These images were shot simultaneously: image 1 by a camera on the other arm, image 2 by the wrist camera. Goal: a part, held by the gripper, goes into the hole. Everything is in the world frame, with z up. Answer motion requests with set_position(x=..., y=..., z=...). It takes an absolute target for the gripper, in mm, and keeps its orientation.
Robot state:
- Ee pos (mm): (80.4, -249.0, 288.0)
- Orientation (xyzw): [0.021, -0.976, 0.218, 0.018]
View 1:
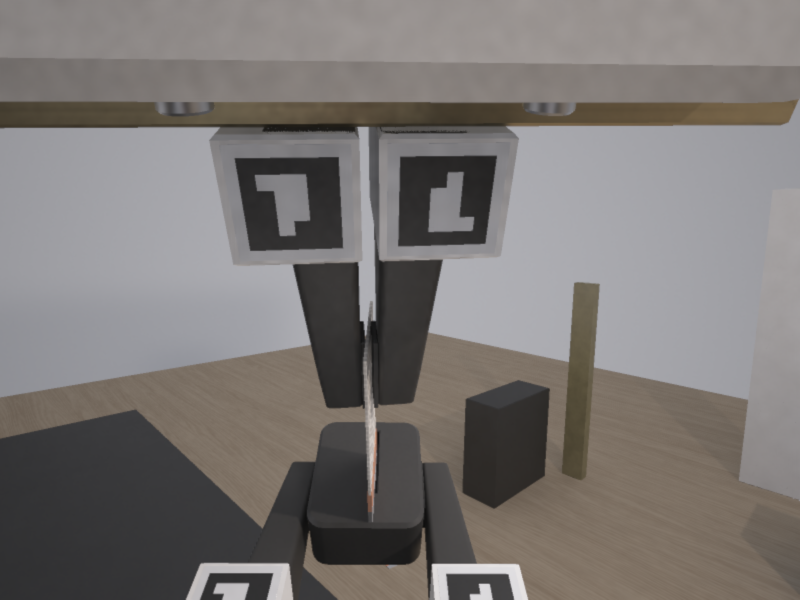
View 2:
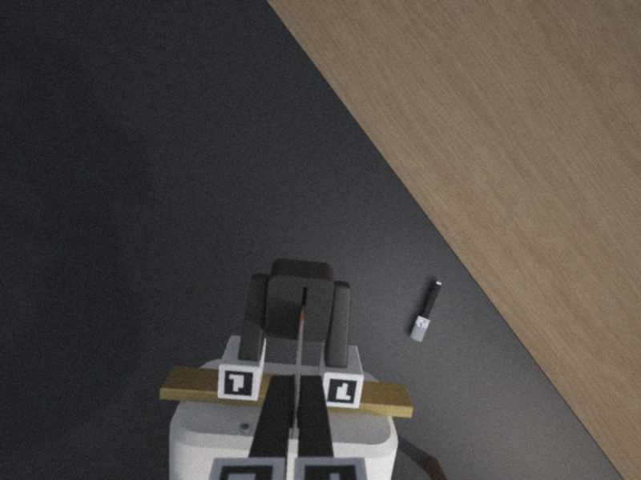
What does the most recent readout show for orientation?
[0.021, -0.976, 0.218, 0.018]
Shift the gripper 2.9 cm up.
set_position(x=80.4, y=-249.0, z=317.0)
